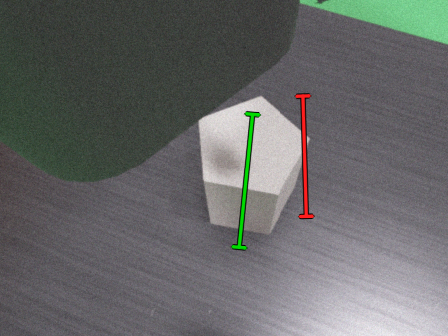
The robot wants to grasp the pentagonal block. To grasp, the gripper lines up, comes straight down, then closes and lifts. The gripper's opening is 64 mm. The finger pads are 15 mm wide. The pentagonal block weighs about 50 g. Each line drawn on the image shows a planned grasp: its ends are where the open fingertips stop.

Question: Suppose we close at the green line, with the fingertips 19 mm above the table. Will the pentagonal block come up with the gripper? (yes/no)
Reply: yes
